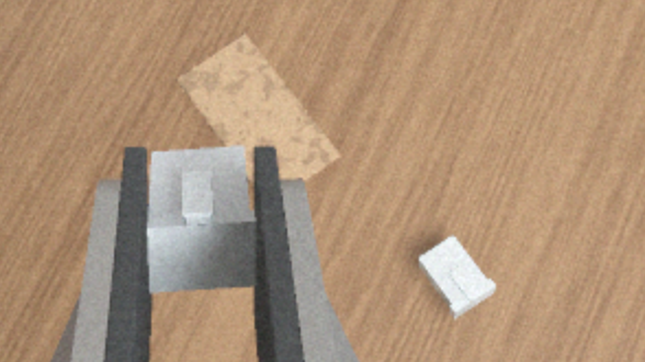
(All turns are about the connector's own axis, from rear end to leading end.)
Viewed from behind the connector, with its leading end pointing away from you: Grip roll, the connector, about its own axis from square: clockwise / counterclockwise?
counterclockwise
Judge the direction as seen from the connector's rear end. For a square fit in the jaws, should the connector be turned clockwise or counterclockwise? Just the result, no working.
clockwise
